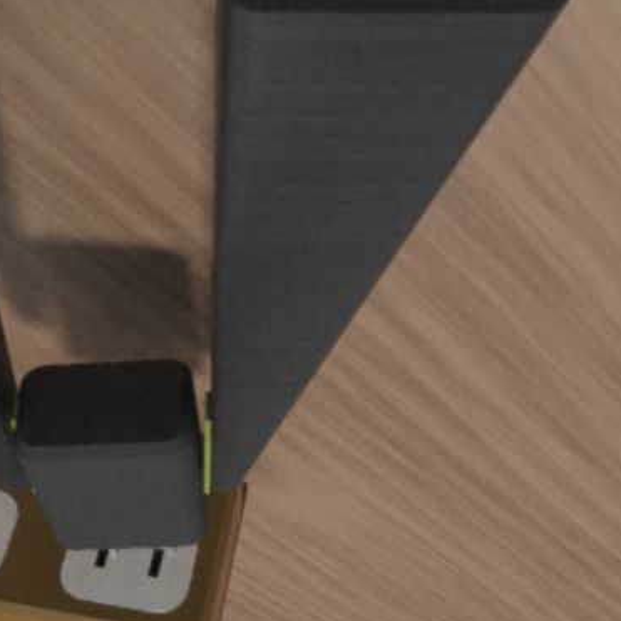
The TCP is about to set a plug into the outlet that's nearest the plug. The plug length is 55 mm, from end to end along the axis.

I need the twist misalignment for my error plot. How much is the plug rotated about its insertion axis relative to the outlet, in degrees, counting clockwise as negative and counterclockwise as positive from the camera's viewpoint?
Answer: 12°

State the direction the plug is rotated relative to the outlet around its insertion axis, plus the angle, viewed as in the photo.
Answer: counterclockwise, 12°

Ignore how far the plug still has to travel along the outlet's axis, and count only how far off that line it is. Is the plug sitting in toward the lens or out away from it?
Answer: in

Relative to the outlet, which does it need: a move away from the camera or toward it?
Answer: away

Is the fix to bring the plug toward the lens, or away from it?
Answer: Away from the lens, 1 mm.

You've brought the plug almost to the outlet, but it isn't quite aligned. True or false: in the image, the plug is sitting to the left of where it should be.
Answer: False

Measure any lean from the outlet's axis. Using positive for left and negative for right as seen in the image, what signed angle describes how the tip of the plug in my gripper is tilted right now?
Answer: -3°

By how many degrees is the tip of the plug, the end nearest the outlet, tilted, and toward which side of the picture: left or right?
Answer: 3° to the right
